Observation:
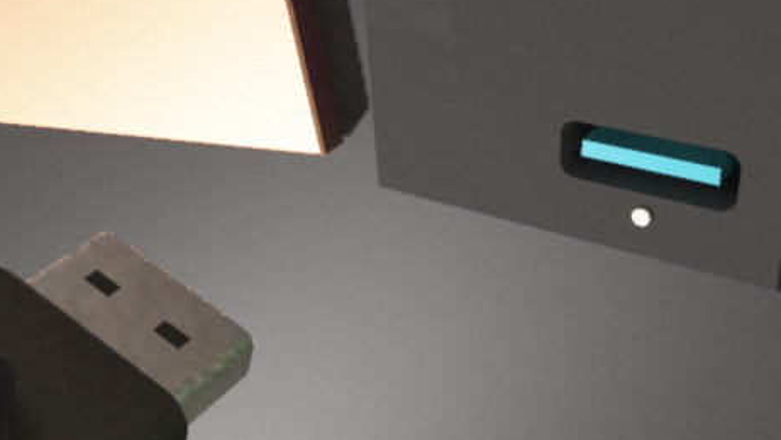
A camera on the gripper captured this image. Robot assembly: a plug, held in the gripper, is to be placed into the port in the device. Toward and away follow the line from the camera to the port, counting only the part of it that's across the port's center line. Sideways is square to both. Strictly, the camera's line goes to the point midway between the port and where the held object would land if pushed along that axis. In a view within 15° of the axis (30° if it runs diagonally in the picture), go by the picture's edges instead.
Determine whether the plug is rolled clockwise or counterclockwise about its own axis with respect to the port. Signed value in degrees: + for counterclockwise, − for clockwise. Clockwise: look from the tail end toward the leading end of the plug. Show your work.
Across its leading end, its midline runs from (101, 248) to (252, 358)
Matched to the port, that would run from (103, 275) to (252, 331)
So it's rolled about 20° clockwise
=> -20
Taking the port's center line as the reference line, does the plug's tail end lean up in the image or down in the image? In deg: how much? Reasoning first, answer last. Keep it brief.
Leading end at (174, 302)
10 mm back along its center line: (97, 359)
If it were straight, that would be at (97, 359)
The difference has a component of 0.0 px up in the image
At about 11.3 px/mm, that's 0.0 / 11.3 = 0.0 mm
Its tail end leans asin(0.0 / 10) = 0° that way
=> 0°
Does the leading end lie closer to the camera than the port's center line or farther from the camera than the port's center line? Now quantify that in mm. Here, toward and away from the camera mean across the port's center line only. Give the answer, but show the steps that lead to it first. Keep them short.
Leading end at (174, 302), port at (645, 165)
Gap along the axis ≈ 43.9 mm
Pushed straight in, it lands at (422, 118)
Its miss has a component of 135.5 px farther from the camera
Scale that way ≈ 7.08 px/mm
Offset = 135.5 / 7.08 = 19.1 mm
=> Farther, 19.1 mm
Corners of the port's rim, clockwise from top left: (561, 117), (743, 154), (735, 215), (559, 174)
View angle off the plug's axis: 57°
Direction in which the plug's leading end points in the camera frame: [0.58, -0.48, 0.66]
